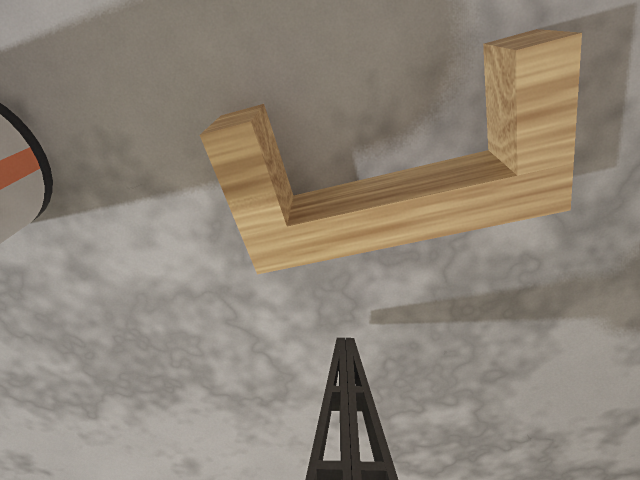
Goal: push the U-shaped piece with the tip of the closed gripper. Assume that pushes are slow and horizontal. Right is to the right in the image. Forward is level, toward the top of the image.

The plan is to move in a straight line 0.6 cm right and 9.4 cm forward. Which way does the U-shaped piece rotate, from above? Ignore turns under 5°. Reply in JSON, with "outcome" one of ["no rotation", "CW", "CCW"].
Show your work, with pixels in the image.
The push goes from (345, 344) to (375, 105).
In the image, it goes mostly up.
The center of mass is at (390, 180).
The push's line passes left of the center of mass.
Pushing up, left of the center of mass, turns it clockwise.
Answer: {"outcome": "CW"}

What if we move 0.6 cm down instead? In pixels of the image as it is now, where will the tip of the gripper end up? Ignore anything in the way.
(344, 333)

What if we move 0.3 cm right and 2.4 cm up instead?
(354, 394)
